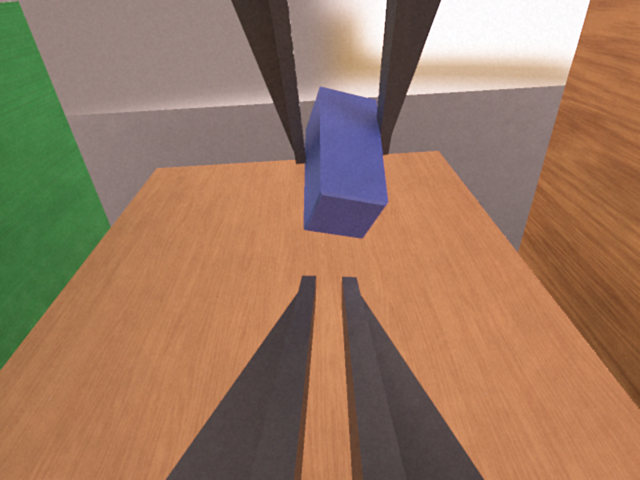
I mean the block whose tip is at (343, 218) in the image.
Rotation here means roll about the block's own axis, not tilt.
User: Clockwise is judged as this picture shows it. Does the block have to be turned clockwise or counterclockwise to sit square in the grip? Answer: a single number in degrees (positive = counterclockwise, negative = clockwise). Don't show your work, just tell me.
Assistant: 18
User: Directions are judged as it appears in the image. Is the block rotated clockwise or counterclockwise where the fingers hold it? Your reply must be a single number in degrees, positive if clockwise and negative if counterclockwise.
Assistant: 18
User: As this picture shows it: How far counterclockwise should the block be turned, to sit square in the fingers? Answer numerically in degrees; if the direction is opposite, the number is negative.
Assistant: 18
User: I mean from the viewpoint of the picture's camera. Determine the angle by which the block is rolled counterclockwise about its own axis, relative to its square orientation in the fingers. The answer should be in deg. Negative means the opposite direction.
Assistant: -18
